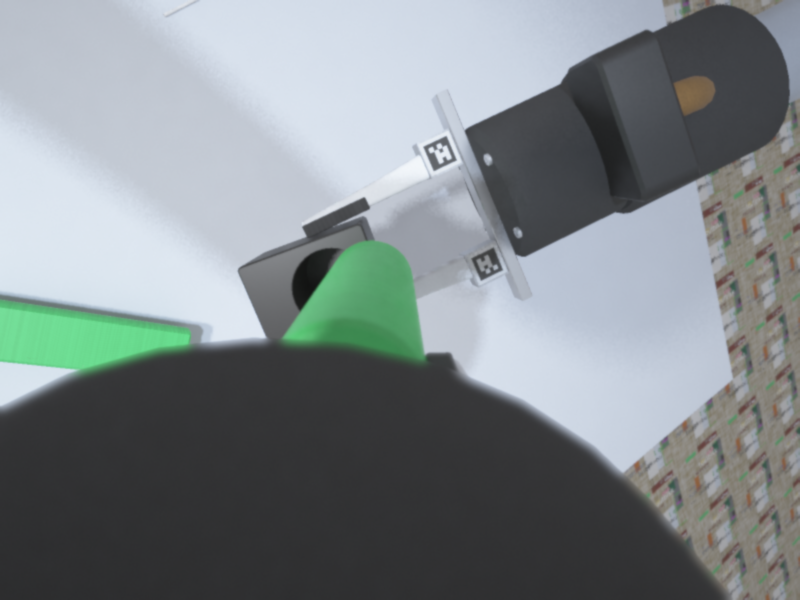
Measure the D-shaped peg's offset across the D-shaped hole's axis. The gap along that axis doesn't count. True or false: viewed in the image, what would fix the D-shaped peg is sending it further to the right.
False
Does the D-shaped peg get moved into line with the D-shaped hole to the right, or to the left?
left
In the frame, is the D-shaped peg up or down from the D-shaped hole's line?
It's up from the line in the frame.
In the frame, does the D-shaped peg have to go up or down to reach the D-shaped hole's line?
It has to go down in the frame.
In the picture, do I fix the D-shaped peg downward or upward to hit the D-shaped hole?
Fix it downward in the picture.
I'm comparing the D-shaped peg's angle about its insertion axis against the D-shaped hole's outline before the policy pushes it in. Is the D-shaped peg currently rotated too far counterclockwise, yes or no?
No.
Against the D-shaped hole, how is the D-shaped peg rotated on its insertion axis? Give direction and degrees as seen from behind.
Clockwise 2°
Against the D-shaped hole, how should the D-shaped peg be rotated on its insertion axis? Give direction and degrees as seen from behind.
Anticlockwise 2°
